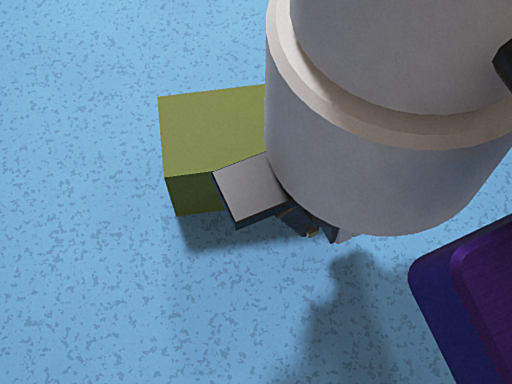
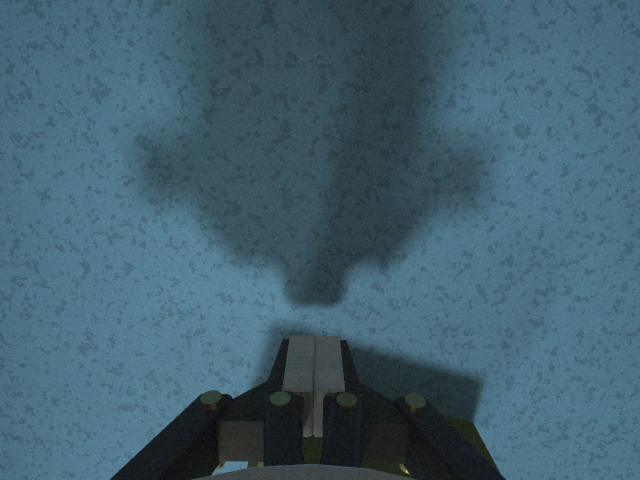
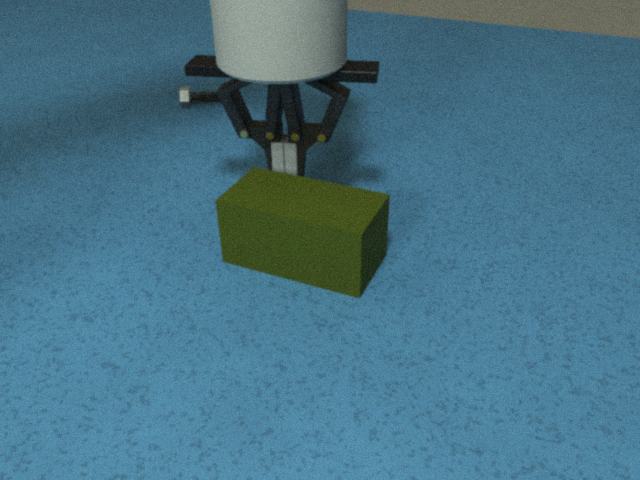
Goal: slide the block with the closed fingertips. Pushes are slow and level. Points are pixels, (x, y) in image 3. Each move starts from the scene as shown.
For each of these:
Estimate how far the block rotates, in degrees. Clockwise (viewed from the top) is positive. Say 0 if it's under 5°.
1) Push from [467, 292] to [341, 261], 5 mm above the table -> 0
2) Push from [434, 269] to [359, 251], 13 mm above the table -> 0
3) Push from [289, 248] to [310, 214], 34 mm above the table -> -18
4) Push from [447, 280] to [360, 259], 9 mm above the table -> 0
